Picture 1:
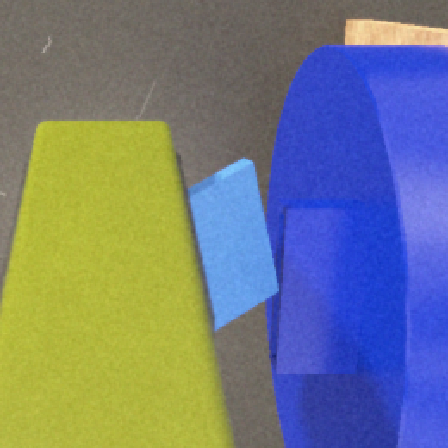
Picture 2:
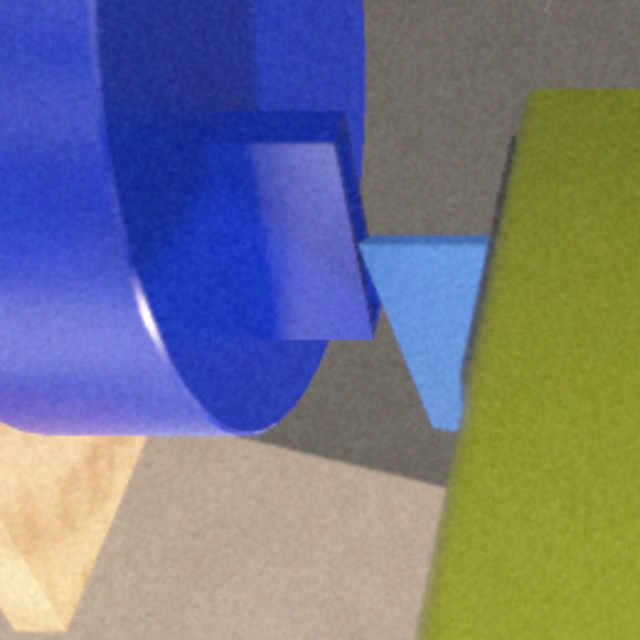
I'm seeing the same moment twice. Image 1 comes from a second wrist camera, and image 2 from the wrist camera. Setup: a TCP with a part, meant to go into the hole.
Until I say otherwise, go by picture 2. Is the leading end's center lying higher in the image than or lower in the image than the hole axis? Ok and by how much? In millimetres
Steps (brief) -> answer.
Leading end at (401, 334), hole at (360, 231)
Gap along the axis ≈ 3.7 mm
Pushed straight in, it lands at (368, 334)
Its miss has a component of 103.2 px toward the bottom of the picture
Scale that way ≈ 9.22 px/mm
Offset = 103.2 / 9.22 = 11.2 mm
Answer: lower, 11.2 mm

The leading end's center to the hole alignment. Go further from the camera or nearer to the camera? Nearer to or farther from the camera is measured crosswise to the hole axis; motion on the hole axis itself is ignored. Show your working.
Picture 2: leading end at (401, 334), hole at (360, 231)
Picture 1: leading end at (263, 226), hole at (277, 287)
Let g be the gap along the axis, d the offset away from picture 2's camera, and s the offset downward in picture 2
s ≈ 11.2 mm
In picture 2 it looks 4.6 mm out along the axis: 0.97 g + 0.23 d - 0.01 s = 4.6
In picture 1 it looks -9.1 mm across the axis (down is positive): -0.91 d - 0.41 s = -9.1
Solving: g = 3.7 mm, d = 5.0 mm
Answer: nearer

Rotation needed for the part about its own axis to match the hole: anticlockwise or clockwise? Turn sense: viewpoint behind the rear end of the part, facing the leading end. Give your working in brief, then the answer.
Across its leading end, its midline runs from (363, 240) to (437, 422)
Matched to the hole, that would run from (349, 254) to (449, 406)
So it's rolled about 12° clockwise
Answer: anticlockwise

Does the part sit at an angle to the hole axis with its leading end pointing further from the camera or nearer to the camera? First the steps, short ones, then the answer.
If it were straight, the part would be seen about 79° from end-on
It's seen about 47° from end-on
Its rear end leans 79 - 47 = 32° nearer to the camera, so its leading end points further from the camera
Answer: further

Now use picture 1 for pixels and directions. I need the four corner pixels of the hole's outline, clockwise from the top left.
(279, 210), (284, 215), (275, 361), (271, 353)

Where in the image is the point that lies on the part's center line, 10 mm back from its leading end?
(210, 257)

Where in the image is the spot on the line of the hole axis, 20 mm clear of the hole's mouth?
(152, 287)

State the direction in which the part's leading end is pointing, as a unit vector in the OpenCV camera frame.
[0.85, -0.45, 0.29]

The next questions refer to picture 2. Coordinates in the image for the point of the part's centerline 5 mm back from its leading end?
(435, 336)

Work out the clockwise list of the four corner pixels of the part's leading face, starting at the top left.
(357, 245), (369, 235), (442, 416), (431, 427)

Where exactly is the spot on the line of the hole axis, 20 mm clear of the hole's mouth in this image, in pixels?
(546, 231)

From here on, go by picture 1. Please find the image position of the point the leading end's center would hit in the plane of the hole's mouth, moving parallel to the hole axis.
(287, 226)
